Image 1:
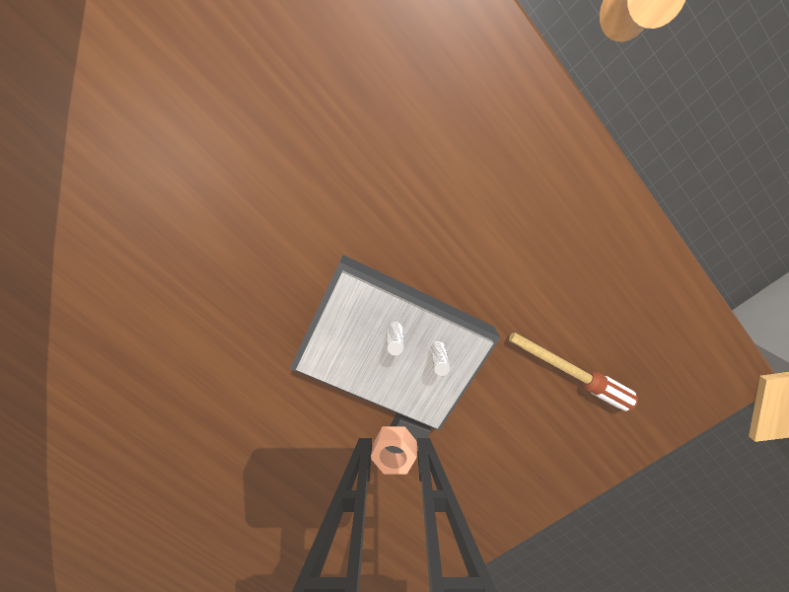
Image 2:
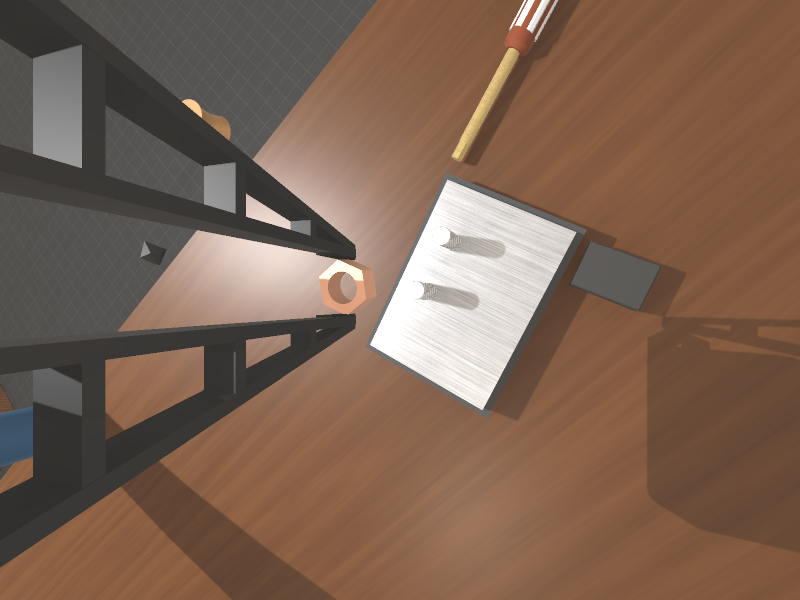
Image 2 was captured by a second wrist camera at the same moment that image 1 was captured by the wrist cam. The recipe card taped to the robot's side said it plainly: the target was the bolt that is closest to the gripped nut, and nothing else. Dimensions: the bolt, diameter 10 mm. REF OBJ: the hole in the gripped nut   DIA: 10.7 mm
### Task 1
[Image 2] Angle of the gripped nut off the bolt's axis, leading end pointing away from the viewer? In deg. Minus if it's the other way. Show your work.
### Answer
If it were straight, the gripped nut would be seen about 26° from end-on
It's seen about 28° from end-on
Its rear end leans 28 - 26 = 2° away from the viewer, so its leading end points toward the viewer
=> -2

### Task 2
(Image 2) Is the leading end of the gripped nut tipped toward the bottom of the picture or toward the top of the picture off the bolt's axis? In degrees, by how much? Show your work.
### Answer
Leading end at (354, 285)
10 mm back along its center line: (339, 288)
If it were straight, that would be at (340, 284)
The difference has a component of 3.8 px toward the bottom of the picture
At about 3.1 px/mm, that's 3.8 / 3.1 = 1.2 mm
Its rear end leans asin(1.2 / 10) = 7° that way, so its leading end points toward the top of the picture
=> 7° up
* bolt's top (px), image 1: (395, 348)
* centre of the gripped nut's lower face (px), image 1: (395, 442)
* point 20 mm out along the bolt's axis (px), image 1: (395, 366)
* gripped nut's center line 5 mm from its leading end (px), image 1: (394, 451)
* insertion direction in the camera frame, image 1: [0.00, -0.36, 0.93]
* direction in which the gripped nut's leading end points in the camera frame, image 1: [0.12, -0.33, 0.94]
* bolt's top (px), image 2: (415, 290)
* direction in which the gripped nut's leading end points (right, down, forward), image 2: [0.36, -0.12, 0.93]
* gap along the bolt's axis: 77.0 mm
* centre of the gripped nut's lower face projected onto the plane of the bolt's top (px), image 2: (418, 290)
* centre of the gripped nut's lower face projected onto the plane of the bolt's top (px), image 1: (395, 351)
